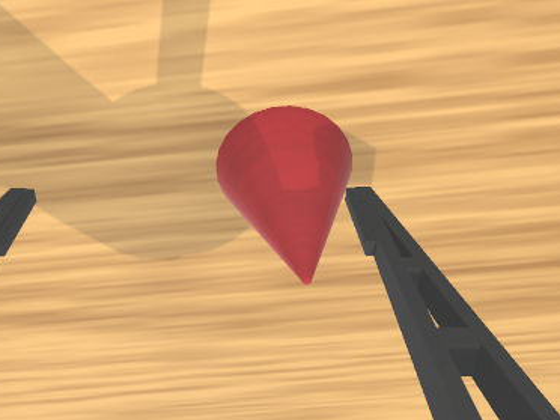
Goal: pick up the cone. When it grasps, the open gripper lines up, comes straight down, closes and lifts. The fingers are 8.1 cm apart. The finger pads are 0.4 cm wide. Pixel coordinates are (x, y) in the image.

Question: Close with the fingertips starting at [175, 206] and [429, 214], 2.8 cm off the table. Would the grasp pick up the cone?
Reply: Yes.
